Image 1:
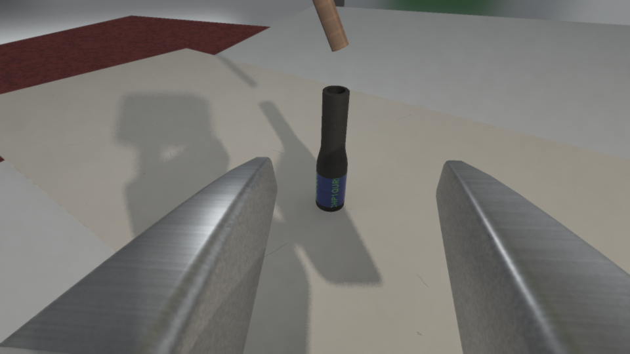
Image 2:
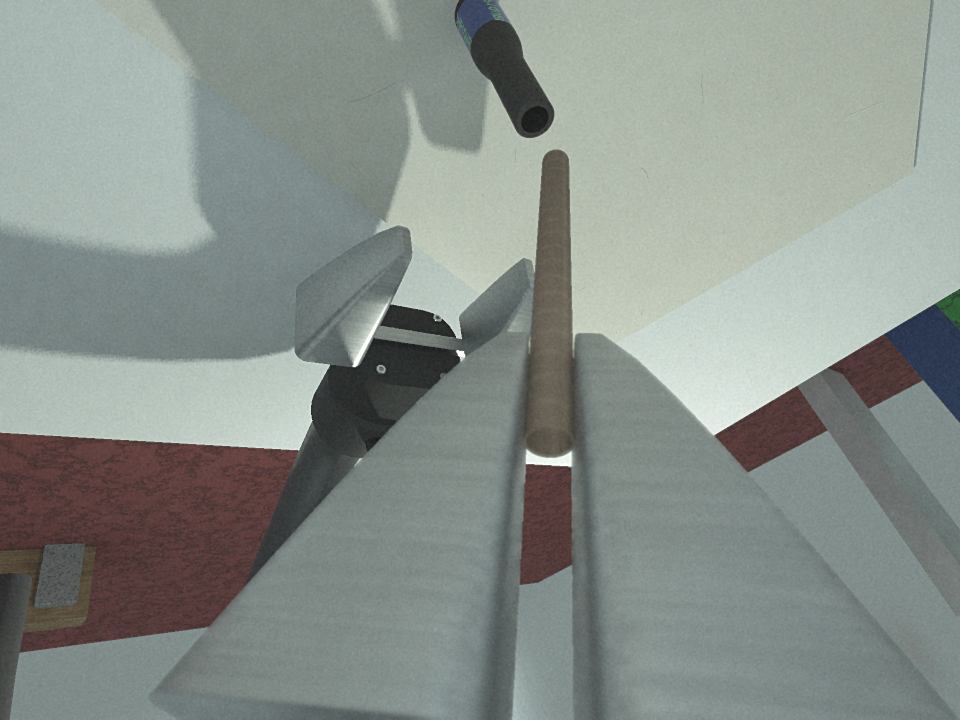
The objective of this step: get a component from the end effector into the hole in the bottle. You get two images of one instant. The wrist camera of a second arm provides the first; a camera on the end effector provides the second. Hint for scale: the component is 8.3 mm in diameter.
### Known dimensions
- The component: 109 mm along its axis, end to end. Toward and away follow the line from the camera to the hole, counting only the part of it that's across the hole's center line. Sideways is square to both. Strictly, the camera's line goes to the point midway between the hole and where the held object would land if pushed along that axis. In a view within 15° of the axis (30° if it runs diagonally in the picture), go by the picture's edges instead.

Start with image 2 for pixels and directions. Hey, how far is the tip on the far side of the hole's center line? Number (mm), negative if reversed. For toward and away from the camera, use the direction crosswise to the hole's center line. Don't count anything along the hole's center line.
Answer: 1.5

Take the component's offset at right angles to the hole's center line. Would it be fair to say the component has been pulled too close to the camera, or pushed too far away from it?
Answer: pushed

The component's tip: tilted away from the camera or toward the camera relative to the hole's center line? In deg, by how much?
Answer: 22 degrees away

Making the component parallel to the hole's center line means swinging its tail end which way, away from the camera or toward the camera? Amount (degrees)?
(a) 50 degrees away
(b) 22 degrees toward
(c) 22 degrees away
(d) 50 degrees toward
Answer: c
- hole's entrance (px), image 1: [336, 90]
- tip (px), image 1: [340, 47]
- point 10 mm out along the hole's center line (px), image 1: [337, 70]
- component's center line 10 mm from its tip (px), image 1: [332, 25]
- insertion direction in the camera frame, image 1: [-0.02, 0.80, 0.59]
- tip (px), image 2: [555, 162]
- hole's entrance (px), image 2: [534, 119]
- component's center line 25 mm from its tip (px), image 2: [554, 200]
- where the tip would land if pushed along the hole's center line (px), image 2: [534, 124]
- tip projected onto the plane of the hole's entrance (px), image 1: [337, 91]

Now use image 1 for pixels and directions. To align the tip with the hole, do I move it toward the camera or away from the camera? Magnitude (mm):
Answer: 1.5 mm away

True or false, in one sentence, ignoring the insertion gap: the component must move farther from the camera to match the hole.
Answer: True, it must move farther from the camera.
